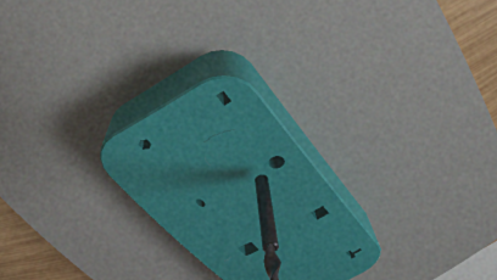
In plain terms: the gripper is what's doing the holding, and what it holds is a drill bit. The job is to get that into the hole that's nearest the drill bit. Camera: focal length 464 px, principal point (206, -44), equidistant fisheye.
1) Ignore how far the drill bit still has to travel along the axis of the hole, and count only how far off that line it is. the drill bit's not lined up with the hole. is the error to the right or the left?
to the left
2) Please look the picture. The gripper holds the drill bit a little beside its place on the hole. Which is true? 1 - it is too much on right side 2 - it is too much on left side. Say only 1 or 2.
2
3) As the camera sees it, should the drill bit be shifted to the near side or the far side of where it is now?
the near side
